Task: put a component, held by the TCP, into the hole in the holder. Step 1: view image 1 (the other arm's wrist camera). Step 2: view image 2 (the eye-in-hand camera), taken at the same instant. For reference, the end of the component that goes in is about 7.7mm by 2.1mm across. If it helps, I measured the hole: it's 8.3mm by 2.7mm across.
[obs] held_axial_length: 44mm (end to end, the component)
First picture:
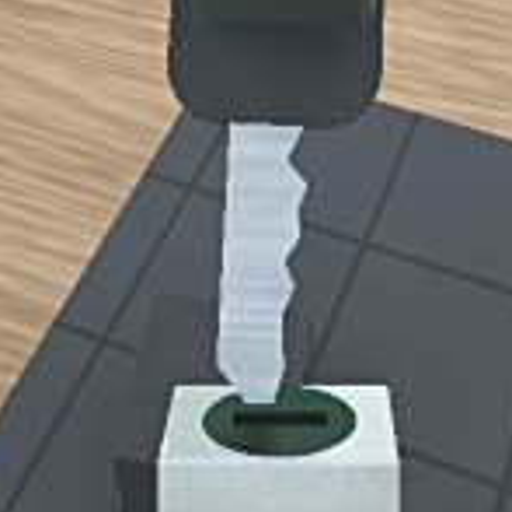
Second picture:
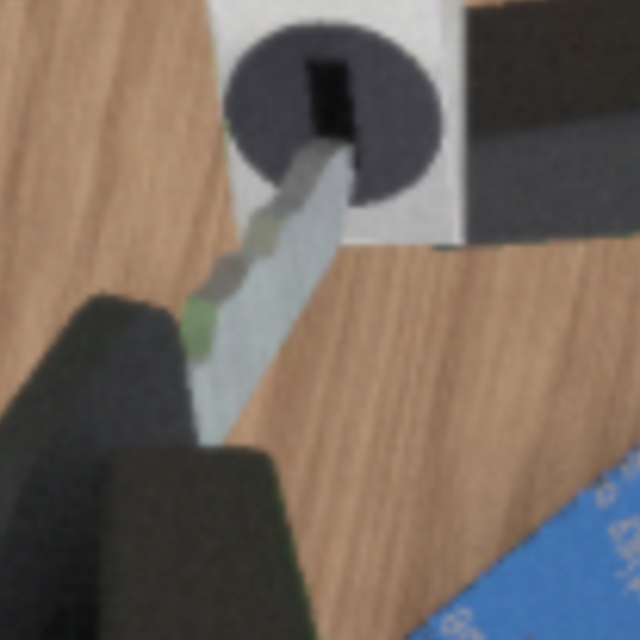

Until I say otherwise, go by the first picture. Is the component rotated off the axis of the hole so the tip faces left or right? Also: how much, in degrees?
Left, 3°

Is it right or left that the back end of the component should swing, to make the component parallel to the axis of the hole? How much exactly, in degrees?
Left, 3°

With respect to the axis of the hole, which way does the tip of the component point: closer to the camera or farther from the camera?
Closer

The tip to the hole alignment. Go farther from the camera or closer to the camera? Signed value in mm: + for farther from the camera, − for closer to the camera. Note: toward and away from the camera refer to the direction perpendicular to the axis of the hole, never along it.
0
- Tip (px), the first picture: (259, 401)
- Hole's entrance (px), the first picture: (279, 419)
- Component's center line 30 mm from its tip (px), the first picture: (275, 58)
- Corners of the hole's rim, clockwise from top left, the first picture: (233, 412), (326, 412), (327, 426), (232, 426)
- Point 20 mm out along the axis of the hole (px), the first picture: (279, 194)
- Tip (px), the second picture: (335, 157)
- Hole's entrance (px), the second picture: (333, 114)
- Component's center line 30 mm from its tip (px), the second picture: (118, 501)
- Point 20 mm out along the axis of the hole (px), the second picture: (312, 351)
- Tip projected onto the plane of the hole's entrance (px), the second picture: (337, 139)
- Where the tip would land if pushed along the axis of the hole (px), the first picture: (259, 420)

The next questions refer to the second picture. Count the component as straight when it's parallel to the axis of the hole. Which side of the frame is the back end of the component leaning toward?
Left
